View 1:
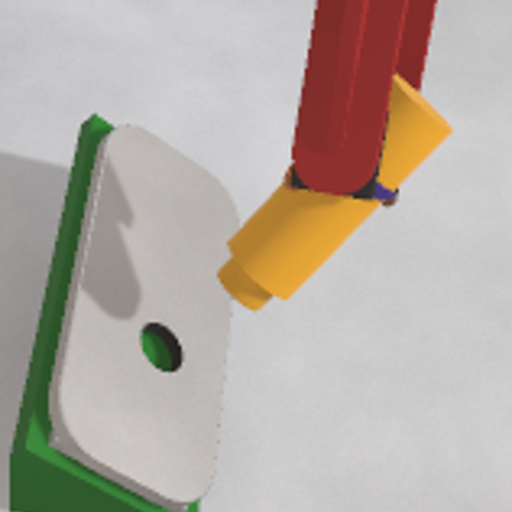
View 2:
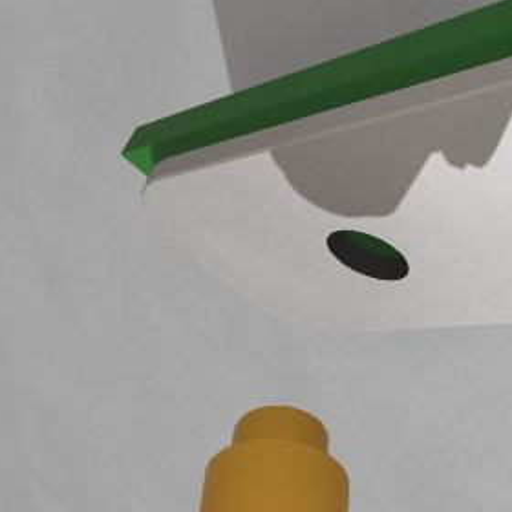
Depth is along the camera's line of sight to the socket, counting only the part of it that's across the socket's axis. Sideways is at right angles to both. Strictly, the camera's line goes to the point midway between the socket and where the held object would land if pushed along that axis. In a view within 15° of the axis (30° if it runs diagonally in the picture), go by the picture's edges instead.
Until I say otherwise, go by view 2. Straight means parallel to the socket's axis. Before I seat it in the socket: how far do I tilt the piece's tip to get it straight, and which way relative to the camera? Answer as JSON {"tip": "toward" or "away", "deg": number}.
{"tip": "toward", "deg": 18}
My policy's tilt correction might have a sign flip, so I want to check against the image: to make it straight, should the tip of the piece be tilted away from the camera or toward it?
The tip should be tilted toward the camera.
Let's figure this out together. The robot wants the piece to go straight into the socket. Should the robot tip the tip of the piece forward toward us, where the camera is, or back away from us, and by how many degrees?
Forward toward us, 18 degrees.
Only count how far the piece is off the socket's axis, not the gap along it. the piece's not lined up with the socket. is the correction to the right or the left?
to the right
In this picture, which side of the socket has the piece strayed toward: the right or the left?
It has strayed toward the left.
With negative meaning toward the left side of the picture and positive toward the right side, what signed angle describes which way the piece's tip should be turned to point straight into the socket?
+16°
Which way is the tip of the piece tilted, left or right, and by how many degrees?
Left, 16 degrees
